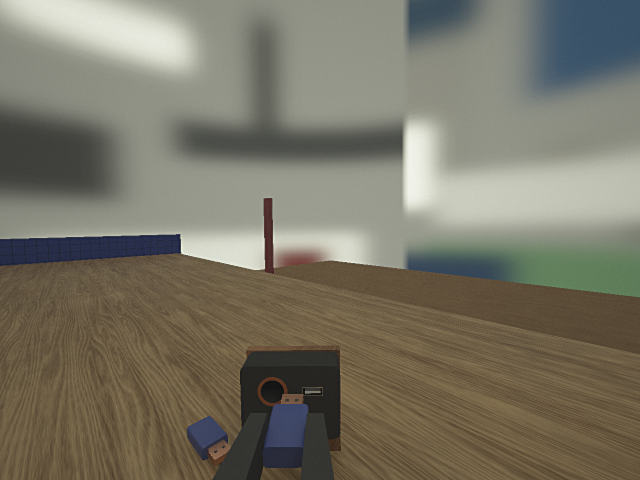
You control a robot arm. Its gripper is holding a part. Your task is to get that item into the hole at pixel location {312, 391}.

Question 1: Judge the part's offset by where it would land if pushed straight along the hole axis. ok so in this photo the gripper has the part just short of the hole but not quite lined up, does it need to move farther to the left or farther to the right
farther to the right
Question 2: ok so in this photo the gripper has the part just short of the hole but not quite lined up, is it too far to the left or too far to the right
too far to the left
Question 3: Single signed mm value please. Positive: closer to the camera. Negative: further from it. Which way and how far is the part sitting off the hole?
3.4
